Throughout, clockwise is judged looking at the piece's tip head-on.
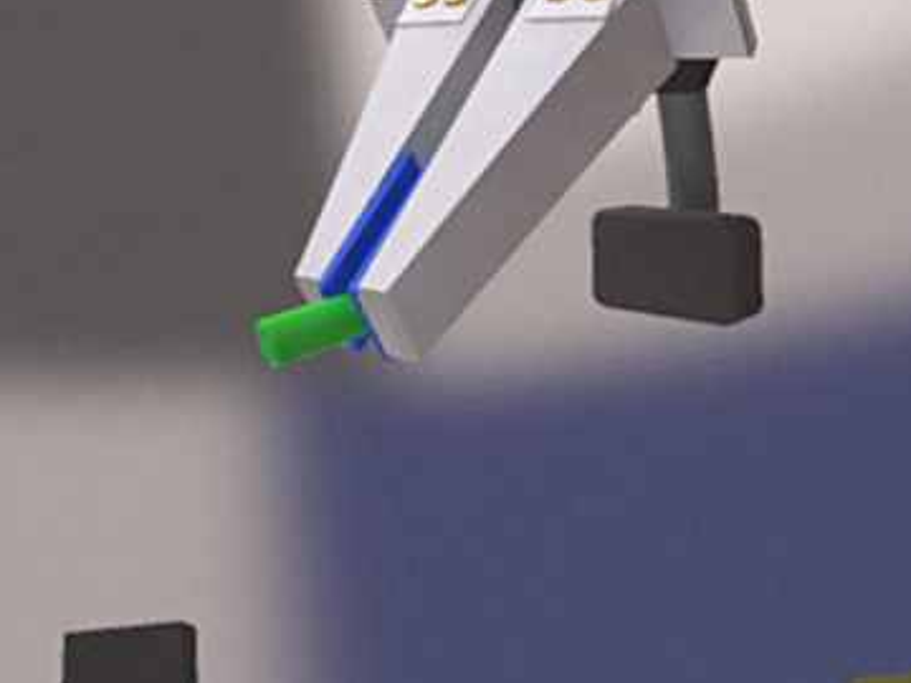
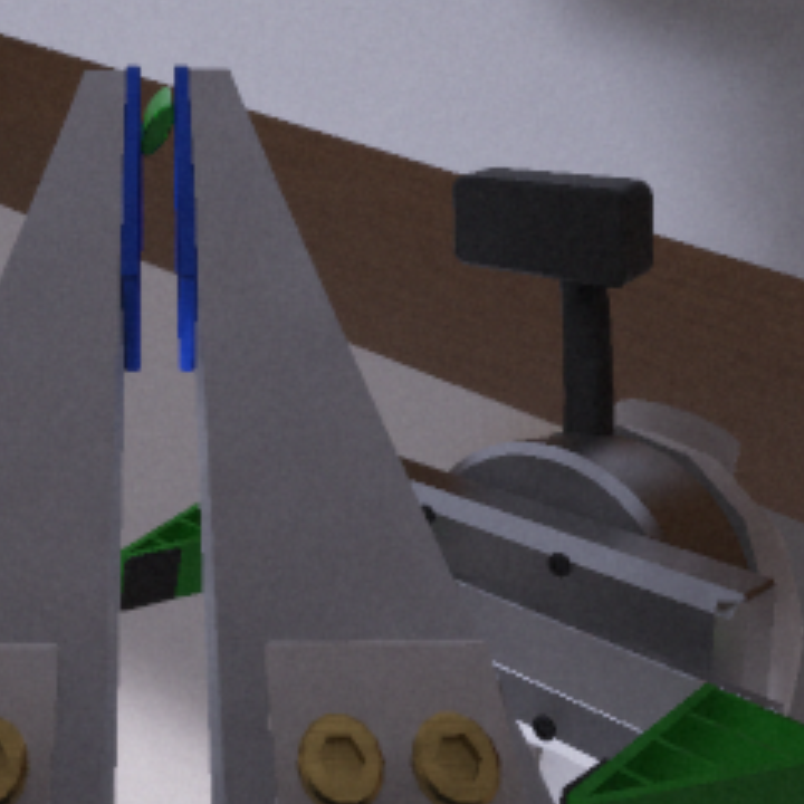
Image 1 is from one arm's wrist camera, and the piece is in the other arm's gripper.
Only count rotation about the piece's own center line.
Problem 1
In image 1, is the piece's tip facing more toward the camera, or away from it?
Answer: Toward
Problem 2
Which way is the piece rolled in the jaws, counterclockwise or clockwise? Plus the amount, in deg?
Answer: 29.2 deg counterclockwise
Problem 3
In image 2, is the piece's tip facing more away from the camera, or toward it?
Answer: Away
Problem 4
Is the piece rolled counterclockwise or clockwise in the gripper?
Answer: Counterclockwise
